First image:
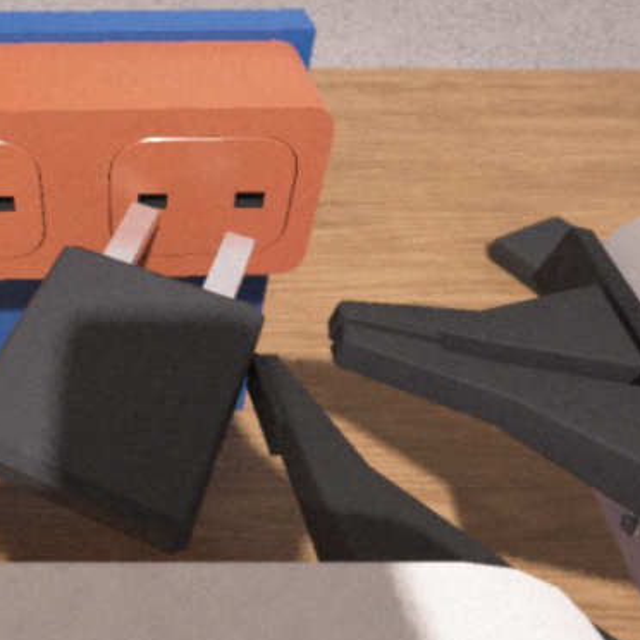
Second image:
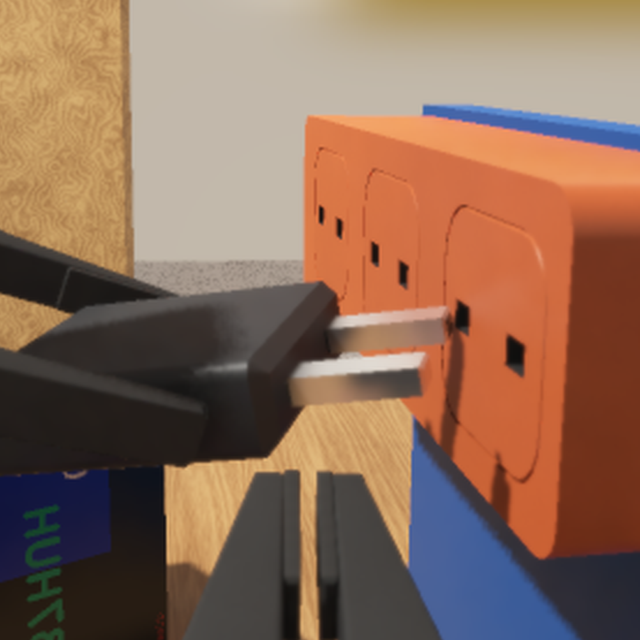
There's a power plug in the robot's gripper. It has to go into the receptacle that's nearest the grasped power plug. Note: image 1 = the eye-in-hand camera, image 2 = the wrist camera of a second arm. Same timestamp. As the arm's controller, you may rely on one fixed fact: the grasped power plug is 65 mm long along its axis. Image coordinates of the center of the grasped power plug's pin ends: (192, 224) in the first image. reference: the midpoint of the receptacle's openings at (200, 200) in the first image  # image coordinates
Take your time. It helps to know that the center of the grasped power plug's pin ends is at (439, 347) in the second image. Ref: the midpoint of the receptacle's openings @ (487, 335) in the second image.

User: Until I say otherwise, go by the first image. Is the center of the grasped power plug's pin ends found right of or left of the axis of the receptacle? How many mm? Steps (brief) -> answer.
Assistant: Tip at (192, 224), receptacle at (200, 200)
Gap along the axis ≈ 6.0 mm
Pushed straight in, it lands at (189, 208)
Its miss has a component of 12.4 px left
Scale that way ≈ 4.43 px/mm
Offset = 12.4 / 4.43 = 2.8 mm
Final answer: left, 2.8 mm

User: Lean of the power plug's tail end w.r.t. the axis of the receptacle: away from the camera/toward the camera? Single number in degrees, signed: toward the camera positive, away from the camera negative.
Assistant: -5

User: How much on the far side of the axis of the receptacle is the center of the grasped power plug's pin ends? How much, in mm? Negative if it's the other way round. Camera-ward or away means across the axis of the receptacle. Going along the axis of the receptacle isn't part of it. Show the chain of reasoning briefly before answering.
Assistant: The first image: tip at (192, 224), receptacle at (200, 200)
The second image: tip at (439, 347), receptacle at (487, 335)
Let g be the gap along the axis, d the offset away from the first image's camera, and s the offset to the right in the first image
s ≈ -2.8 mm
In the first image it looks 4.9 mm out along the axis: 0.61 g + 0.79 d + 0.01 s = 4.9
In the second image it looks 6.6 mm out along the axis: 0.95 g + 0.01 d - 0.33 s = 6.6
Solving: g = 6.0 mm, d = 1.6 mm
Final answer: 1.6

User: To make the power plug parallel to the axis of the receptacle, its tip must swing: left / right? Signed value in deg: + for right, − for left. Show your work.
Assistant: Tip at (192, 224)
50 mm back along its center line: (99, 421)
If it were straight, that would be at (225, 415)
The difference has a component of 129.0 px left
At about 5.82 px/mm, that's 129.0 / 5.82 = 22.2 mm
Its tail end leans asin(22.2 / 50) = 26° that way, so its tip points right
Final answer: -26

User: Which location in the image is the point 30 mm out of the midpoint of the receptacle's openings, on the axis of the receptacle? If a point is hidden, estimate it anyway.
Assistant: (219, 294)

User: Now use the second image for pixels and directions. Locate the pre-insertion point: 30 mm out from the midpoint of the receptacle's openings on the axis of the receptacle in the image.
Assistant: (271, 342)

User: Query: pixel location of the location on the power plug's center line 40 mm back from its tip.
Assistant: (175, 371)

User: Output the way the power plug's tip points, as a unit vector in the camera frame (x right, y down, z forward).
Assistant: [0.96, -0.10, -0.26]

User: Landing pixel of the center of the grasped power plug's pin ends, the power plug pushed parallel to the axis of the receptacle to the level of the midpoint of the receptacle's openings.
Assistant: (480, 345)

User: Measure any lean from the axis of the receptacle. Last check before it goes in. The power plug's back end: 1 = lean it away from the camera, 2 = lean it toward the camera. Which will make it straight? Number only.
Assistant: 2

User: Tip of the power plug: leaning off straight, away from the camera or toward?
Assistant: Toward
